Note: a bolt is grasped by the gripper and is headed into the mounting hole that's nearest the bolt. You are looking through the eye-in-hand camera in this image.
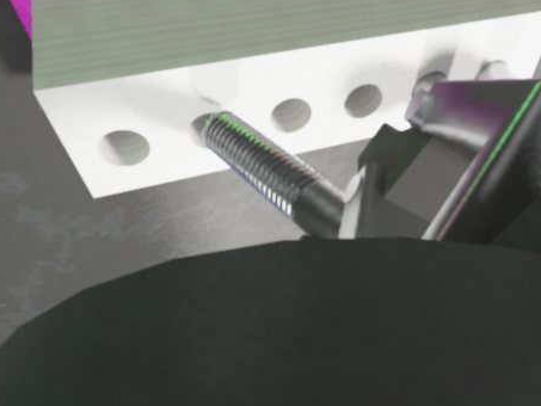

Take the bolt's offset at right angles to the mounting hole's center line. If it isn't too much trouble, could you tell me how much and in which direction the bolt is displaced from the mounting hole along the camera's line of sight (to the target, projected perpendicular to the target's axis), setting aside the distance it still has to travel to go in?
4.1 mm toward the camera
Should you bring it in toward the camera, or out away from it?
Out away from it
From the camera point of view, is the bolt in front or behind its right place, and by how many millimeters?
In front, 4.1 mm
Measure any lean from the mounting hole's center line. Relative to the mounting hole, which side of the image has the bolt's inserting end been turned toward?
Left
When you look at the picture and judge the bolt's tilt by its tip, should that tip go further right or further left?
The tip should go further right.
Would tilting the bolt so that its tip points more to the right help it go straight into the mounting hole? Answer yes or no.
yes
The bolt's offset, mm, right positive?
2.8 mm
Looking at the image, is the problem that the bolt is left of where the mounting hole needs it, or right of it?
It's right of it.
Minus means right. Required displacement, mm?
2.8 mm
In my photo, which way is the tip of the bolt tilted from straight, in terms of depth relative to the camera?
Away from the camera
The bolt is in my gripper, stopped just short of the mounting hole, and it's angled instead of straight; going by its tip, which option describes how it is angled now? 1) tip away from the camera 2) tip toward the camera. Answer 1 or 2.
1
